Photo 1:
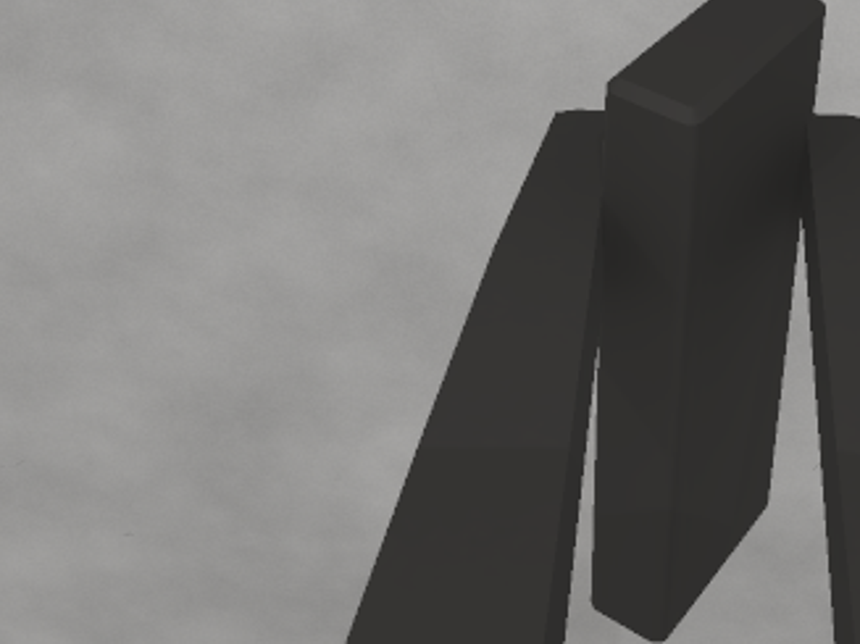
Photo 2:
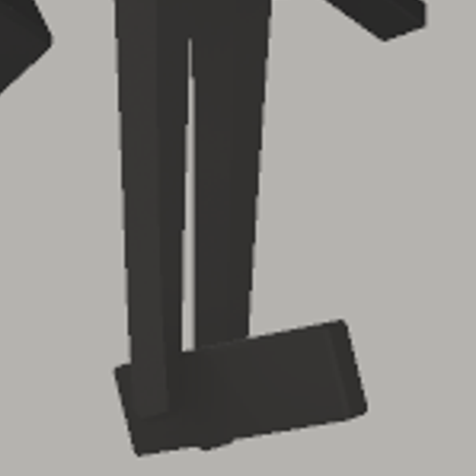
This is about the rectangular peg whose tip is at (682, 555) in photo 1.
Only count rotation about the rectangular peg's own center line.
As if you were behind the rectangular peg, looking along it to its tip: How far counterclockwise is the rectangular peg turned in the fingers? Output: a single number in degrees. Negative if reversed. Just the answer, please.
-31

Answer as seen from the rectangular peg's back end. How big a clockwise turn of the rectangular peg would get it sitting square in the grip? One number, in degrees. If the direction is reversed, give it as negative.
-31

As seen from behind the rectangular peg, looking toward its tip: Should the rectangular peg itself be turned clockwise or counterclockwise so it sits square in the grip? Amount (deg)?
Counterclockwise, 31 deg

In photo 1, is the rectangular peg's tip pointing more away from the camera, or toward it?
Away
